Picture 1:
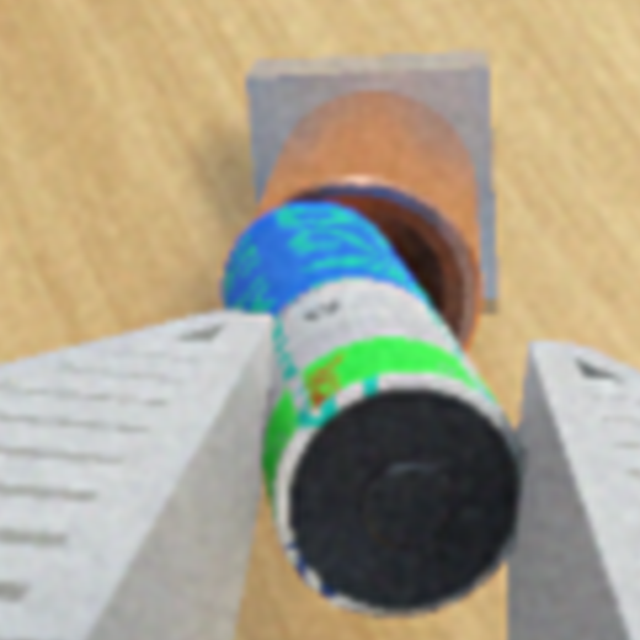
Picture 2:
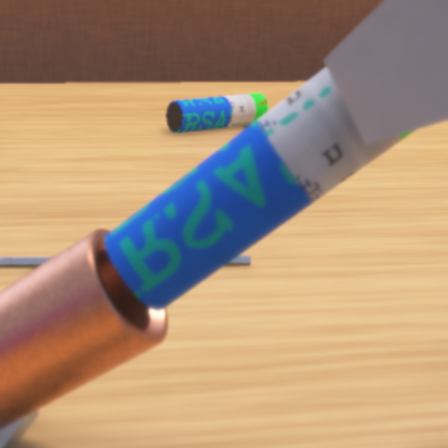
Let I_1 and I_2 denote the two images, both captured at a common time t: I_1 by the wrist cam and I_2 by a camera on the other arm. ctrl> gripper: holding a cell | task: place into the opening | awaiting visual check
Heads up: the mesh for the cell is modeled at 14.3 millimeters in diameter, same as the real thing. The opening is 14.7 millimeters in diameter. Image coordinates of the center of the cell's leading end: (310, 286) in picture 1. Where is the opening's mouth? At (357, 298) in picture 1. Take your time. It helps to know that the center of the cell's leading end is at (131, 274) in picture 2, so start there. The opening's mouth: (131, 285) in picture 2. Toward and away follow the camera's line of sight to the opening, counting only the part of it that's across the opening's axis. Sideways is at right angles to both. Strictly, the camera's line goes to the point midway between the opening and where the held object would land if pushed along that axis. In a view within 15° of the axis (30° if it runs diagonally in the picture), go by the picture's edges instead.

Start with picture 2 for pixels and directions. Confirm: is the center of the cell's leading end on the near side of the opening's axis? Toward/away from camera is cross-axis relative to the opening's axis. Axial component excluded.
Yes
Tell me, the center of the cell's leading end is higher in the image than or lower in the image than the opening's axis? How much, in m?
0.0014 m higher
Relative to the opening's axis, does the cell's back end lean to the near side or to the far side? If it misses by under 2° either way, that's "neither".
Far side
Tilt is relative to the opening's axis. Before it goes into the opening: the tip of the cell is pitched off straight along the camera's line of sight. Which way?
Toward the lens
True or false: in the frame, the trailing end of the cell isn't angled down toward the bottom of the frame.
True
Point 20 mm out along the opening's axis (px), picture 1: (343, 385)
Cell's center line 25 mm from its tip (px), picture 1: (348, 372)
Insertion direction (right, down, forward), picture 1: [-0.05, -0.30, 0.95]
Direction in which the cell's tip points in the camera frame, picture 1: [-0.23, -0.22, 0.95]
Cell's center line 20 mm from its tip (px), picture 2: (239, 195)
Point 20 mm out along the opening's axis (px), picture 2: (238, 222)
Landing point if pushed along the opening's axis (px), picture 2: (118, 282)
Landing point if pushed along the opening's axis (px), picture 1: (312, 276)
